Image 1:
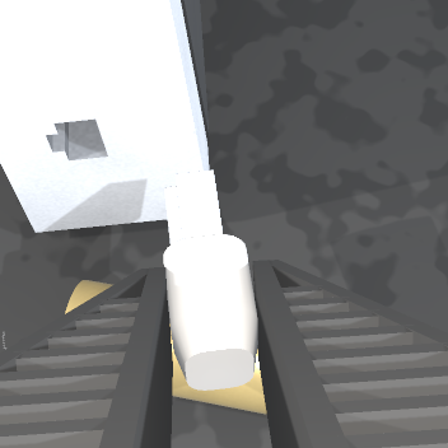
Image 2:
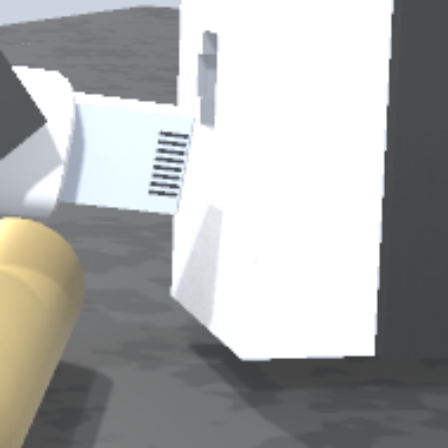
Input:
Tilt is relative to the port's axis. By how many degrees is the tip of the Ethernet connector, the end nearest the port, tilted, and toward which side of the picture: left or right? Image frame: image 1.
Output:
3° to the left
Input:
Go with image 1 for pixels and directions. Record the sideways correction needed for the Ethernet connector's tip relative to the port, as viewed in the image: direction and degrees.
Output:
Right, 3°
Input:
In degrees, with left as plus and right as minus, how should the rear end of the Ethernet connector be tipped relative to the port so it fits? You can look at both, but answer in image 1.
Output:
+3°
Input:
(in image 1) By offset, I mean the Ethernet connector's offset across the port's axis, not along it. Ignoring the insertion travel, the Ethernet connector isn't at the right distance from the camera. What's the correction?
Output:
Bring it closer to the camera.
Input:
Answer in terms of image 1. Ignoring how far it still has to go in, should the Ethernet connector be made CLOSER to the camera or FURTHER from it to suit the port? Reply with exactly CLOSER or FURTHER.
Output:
CLOSER
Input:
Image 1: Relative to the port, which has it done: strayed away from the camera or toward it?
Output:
away
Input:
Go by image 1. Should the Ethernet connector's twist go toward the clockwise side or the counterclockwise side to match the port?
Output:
counterclockwise
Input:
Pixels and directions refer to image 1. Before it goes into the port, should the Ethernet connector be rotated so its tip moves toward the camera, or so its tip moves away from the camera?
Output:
It should be rotated so its tip moves toward the camera.
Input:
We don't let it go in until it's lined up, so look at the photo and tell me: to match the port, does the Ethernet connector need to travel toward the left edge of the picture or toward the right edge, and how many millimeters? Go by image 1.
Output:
Toward the left edge, 19.7 mm
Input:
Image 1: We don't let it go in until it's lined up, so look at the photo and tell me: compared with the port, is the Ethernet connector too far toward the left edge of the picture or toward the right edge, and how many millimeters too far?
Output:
Toward the right edge, 19.7 mm
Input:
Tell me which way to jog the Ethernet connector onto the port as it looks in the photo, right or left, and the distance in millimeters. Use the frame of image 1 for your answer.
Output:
Left, 19.7 millimeters
